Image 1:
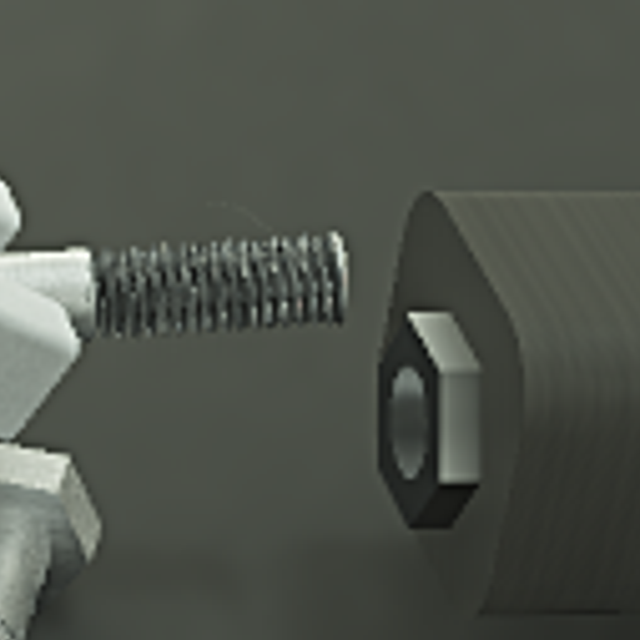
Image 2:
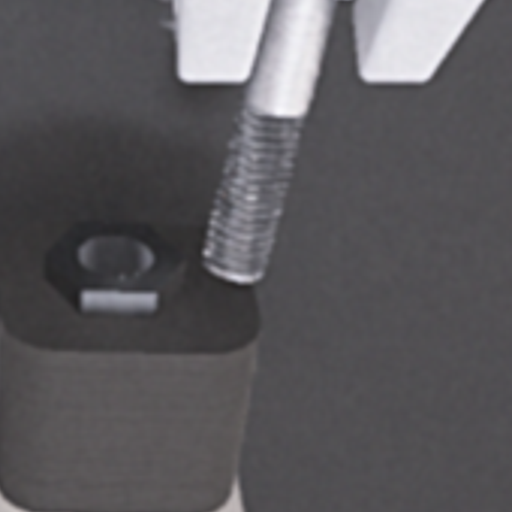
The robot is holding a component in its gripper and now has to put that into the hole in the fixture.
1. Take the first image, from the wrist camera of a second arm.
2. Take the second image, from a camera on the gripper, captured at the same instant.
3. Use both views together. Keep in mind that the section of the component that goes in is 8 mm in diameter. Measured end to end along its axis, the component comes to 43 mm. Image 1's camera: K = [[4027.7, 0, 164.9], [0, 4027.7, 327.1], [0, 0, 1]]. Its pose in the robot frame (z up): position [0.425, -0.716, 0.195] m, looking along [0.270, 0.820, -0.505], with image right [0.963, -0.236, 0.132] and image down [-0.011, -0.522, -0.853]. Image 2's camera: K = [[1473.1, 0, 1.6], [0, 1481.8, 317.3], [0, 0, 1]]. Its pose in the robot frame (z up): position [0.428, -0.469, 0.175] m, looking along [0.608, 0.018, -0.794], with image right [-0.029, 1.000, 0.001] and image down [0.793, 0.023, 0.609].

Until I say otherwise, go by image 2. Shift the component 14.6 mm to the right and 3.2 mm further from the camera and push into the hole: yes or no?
No. That move goes the wrong way. Swing the component's tail end 5 deg to the left and 9 deg nearer to the camera, pivoting on its tip. Shift the component 14.6 mm to the left and 3.2 mm further from the camera. Then guide it straight in.
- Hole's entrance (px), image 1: (408, 421)
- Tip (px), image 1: (340, 279)
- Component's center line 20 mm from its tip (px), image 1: (105, 294)
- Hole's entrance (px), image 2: (115, 256)
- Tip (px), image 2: (233, 266)
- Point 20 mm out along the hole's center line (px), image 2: (128, 116)
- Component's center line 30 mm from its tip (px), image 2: (292, 30)
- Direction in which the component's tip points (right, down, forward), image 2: [-0.15, 0.86, 0.49]
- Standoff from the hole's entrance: 2.8 mm
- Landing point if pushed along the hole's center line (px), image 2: (230, 284)
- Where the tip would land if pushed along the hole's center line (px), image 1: (372, 278)
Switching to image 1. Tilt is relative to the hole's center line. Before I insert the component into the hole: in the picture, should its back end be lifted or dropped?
Lifted
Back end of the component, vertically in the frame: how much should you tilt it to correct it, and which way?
3°, up
